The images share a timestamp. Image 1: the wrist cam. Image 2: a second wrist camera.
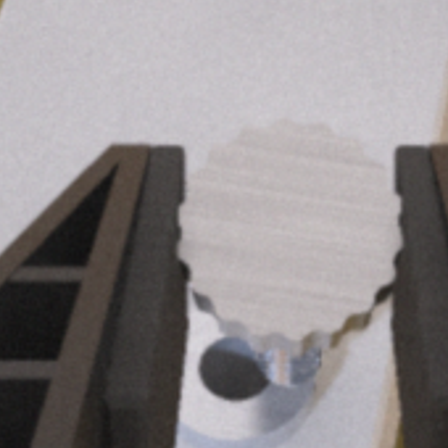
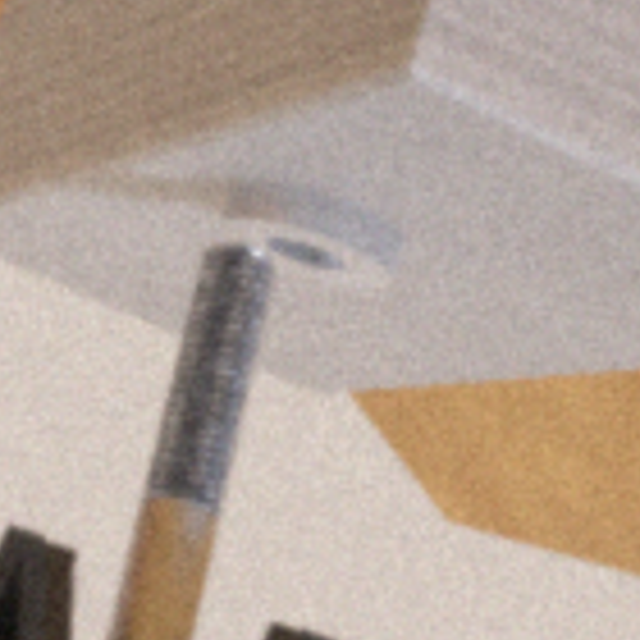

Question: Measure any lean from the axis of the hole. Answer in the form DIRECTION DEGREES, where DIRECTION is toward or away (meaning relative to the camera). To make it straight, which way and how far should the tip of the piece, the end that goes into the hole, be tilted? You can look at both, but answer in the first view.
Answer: toward 18.8

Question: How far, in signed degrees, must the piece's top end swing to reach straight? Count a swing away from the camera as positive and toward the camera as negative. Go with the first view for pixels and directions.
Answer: +18.8°

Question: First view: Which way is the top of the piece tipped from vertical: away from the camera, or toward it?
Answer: toward

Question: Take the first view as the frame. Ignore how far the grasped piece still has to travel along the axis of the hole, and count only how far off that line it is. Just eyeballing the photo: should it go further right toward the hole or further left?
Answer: It should go further left.
